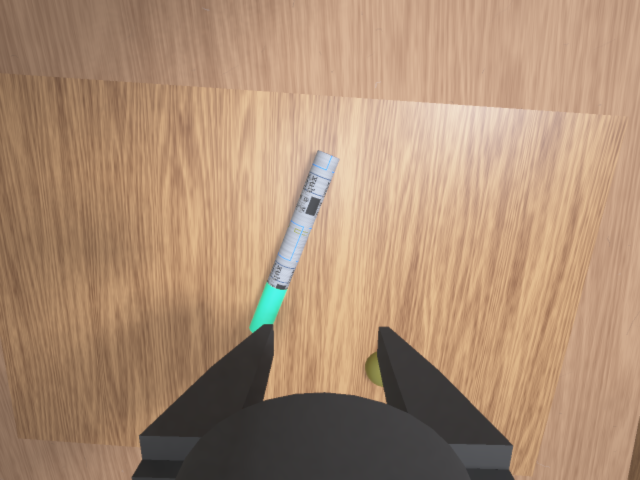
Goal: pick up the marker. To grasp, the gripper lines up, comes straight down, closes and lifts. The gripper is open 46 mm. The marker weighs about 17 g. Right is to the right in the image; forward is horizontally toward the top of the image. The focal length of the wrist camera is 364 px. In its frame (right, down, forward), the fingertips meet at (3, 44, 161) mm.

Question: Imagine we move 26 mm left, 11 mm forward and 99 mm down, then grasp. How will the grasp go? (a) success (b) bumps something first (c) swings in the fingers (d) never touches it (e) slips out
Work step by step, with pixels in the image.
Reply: Open fingertips: (256, 250) and (322, 251)
Their height above the table: 13 mm
Way in: clear.
The fingers overlap it by 3 mm from their tips.
They meet a corner or a slope.
That's too steep for friction to hold.
Answer: e

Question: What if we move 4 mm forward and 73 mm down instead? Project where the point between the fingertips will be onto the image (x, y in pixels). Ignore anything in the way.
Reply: (326, 274)

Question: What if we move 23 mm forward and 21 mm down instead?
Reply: (326, 274)

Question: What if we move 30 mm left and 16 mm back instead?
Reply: (259, 370)

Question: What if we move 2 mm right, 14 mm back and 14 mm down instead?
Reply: (330, 350)

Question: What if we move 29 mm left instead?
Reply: (260, 338)

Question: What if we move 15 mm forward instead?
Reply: (325, 307)

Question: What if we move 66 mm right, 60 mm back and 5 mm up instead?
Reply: (466, 461)

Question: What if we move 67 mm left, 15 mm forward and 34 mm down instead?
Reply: (198, 278)
